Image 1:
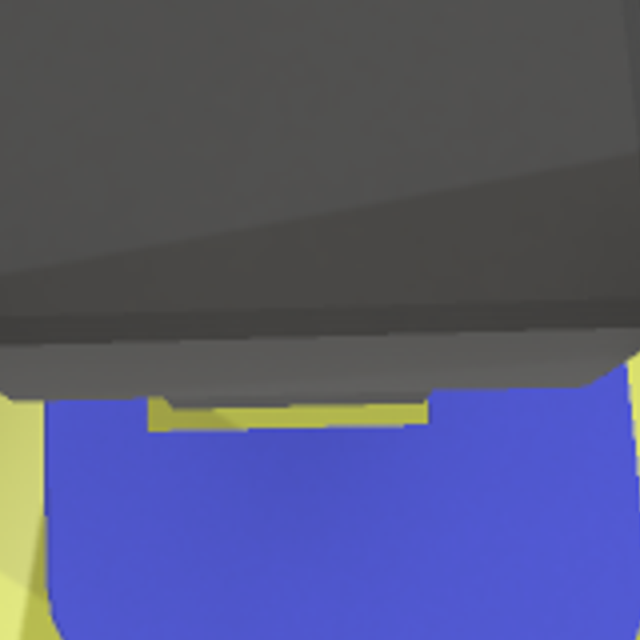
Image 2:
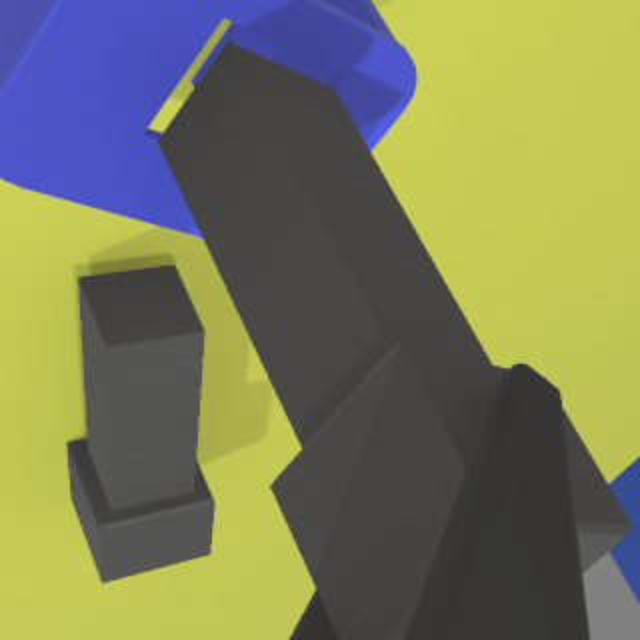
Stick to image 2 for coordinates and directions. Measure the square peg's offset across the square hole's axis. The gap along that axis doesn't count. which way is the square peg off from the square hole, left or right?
left
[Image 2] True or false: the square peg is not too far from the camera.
False
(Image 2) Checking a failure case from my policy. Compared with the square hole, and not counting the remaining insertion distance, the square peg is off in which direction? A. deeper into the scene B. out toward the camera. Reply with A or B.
A
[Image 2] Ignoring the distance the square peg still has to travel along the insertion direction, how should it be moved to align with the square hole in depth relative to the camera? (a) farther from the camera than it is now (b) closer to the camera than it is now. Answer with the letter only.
b
